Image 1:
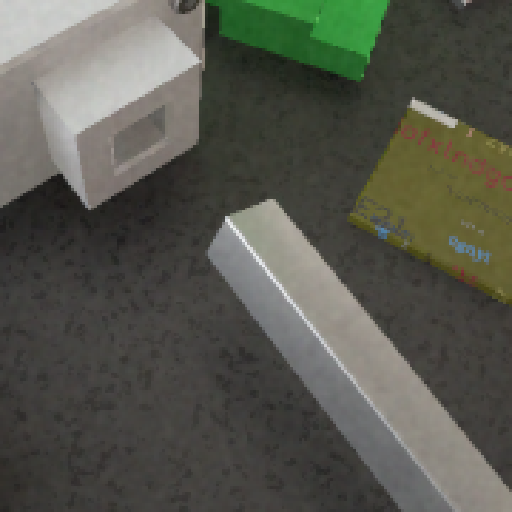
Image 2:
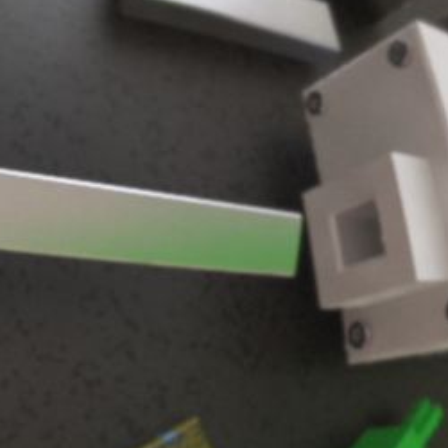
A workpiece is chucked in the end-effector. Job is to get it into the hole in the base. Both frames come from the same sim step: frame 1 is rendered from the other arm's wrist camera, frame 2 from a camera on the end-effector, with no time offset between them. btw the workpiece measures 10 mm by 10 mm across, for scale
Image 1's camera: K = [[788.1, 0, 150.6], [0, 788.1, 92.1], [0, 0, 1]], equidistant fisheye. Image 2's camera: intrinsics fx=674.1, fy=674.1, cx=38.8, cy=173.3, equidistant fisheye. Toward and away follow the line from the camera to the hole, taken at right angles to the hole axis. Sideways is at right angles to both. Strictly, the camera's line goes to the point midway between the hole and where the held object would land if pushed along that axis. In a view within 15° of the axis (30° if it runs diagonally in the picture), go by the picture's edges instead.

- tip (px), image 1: (239, 226)
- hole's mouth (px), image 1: (142, 139)
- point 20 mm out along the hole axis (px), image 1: (216, 226)
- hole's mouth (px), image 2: (356, 233)
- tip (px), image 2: (277, 243)
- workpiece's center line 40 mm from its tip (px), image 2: (58, 216)
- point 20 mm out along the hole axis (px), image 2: (283, 229)
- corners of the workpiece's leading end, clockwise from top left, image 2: (261, 211), (302, 214), (293, 277), (253, 269)
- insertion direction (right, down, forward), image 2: [0.91, 0.09, 0.40]
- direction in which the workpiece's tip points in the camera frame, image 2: [0.91, 0.14, 0.38]
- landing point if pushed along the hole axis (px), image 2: (361, 246)
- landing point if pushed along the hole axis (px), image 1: (155, 129)
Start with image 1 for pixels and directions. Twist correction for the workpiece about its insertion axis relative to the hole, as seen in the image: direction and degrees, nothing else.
counterclockwise 20°
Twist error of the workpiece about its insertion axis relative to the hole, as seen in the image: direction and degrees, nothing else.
clockwise 20°
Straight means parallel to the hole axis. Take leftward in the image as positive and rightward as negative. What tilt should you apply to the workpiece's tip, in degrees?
3°
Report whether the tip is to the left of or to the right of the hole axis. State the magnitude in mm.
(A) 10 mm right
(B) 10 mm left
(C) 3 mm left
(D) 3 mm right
D
